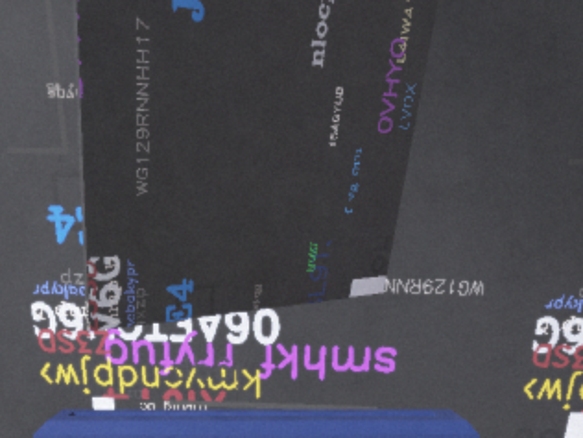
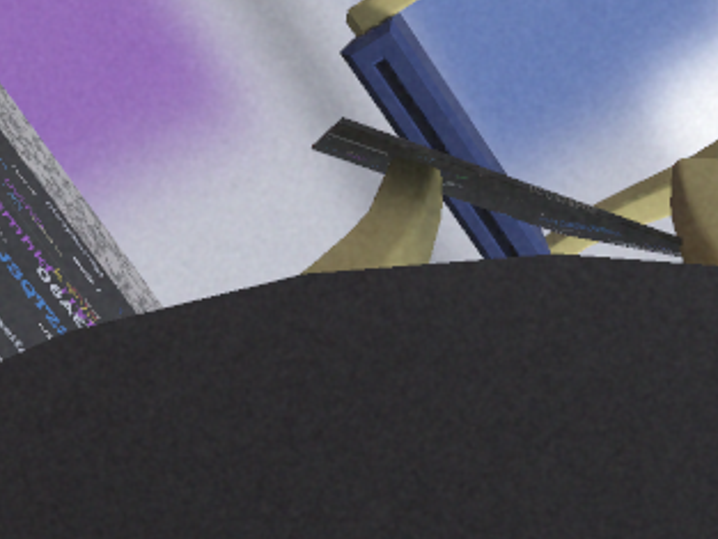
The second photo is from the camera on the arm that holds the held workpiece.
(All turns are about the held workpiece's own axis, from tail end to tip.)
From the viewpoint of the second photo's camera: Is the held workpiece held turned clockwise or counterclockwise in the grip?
clockwise
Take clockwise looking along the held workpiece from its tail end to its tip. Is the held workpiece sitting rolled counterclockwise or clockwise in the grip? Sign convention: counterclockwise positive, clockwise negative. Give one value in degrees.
-19
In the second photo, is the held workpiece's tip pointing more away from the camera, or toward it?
away
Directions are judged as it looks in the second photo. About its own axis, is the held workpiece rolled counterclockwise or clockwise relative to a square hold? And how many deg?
clockwise, 19°
